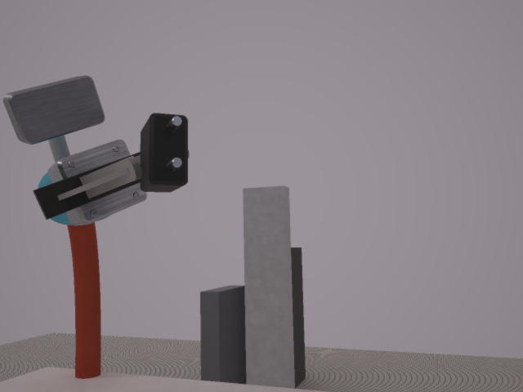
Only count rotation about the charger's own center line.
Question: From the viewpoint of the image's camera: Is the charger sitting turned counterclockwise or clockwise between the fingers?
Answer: Clockwise
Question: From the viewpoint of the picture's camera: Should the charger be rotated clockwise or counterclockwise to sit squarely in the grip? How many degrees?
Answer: Counterclockwise, 25°
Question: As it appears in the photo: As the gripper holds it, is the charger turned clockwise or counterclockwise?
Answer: Clockwise
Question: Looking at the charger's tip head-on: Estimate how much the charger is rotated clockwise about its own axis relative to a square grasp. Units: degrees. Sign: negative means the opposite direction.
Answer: 25
